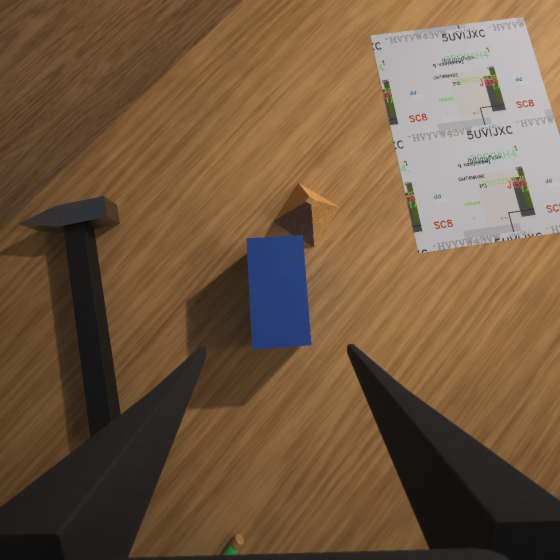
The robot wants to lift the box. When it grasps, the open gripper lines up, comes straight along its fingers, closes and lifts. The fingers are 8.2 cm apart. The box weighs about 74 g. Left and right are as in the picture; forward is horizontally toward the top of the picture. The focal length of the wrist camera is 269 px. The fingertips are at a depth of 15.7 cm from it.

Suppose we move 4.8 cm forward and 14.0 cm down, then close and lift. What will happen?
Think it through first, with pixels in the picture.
Open fingertips: [240, 290] and [313, 289]
Their height above the table: 0.8 cm
Way in: clear.
The fingers overlap it by 4.4 cm from their tips.
Width at the pads: 5.7 cm
Once gripped, the pads press on it head-on.
Weight: about 74 g
Center of mass: [278, 292]
The pads can hold that.
Answer: It's held firmly, and lifts cleanly.

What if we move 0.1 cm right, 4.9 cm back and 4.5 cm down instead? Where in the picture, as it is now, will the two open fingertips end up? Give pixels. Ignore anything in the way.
[221, 411] and [334, 409]

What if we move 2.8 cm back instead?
[204, 401] and [348, 399]
